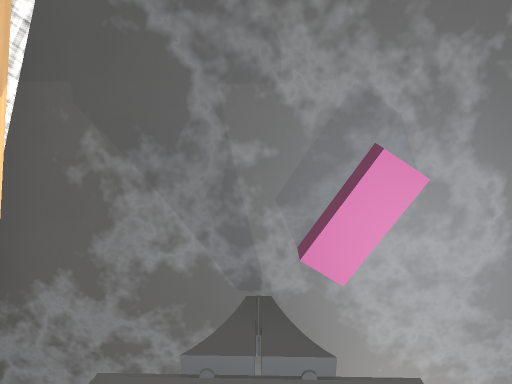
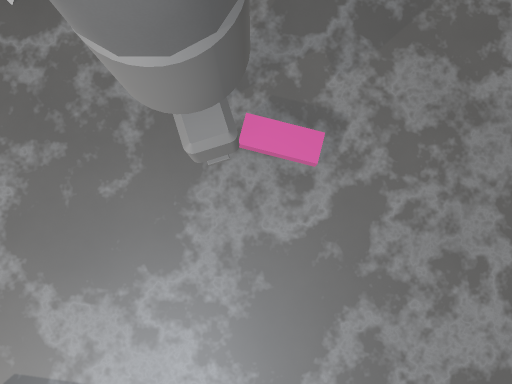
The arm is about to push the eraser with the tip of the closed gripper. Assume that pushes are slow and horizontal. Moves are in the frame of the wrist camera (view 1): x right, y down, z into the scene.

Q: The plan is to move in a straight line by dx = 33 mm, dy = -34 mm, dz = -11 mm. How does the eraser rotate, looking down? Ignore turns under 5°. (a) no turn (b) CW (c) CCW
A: a

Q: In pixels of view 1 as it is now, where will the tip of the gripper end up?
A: [332, 237]
